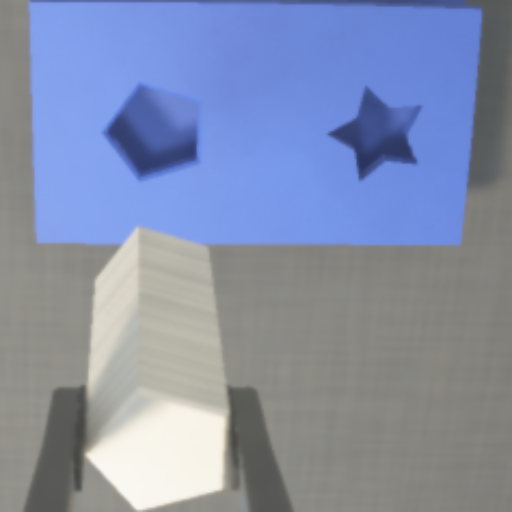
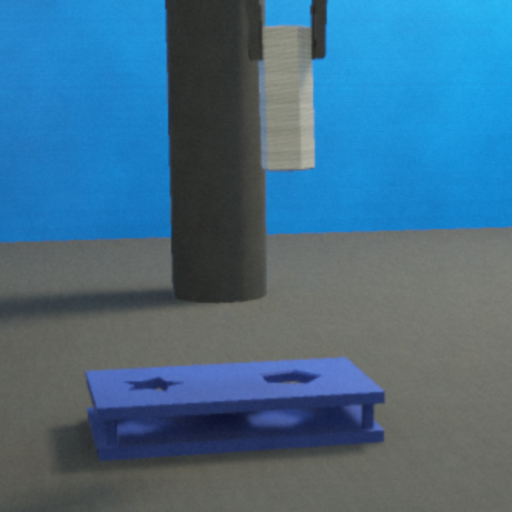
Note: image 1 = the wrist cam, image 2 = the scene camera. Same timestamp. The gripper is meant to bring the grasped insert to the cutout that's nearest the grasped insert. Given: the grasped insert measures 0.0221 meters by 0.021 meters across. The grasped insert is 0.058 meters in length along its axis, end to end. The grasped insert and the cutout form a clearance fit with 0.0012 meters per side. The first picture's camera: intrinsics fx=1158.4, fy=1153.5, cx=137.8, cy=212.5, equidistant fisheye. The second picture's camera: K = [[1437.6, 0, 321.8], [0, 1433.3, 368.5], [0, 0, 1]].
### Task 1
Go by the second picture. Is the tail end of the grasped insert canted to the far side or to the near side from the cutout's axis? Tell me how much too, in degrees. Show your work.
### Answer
If it were straight, the grasped insert would be seen about 85° from end-on
It's seen about 87° from end-on
Its tail end leans 87 - 85 = 2° to the far side, so its leading end points to the near side
Answer: far side, 2°
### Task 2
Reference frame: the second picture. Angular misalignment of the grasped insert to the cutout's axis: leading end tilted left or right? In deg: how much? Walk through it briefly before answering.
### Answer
Leading end at (287, 169)
50 mm back along its center line: (283, 46)
If it were straight, that would be at (286, 45)
The difference has a component of 2.5 px left
At about 2.47 px/mm, that's 2.5 / 2.47 = 1.0 mm
Its tail end leans asin(1.0 / 50) = 1° that way, so its leading end points right
Answer: right, 1°
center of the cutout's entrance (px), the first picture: (157, 132)
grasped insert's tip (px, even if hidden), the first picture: (157, 277)
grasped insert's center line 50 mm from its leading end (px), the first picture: (162, 424)
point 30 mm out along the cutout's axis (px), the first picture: (157, 170)
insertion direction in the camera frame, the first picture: [0.01, -0.36, 0.93]
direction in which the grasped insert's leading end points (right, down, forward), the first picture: [0.00, -0.40, 0.92]
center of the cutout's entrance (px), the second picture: (289, 376)
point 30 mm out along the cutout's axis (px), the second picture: (289, 307)
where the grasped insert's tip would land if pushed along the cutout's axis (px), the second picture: (289, 375)
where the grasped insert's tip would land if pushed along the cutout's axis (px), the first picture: (156, 139)
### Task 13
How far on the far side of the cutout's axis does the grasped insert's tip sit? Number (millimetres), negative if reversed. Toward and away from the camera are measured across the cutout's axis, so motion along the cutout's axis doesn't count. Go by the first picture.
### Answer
1.7
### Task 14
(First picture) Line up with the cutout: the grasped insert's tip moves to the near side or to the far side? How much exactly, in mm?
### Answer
near side, 1.7 mm
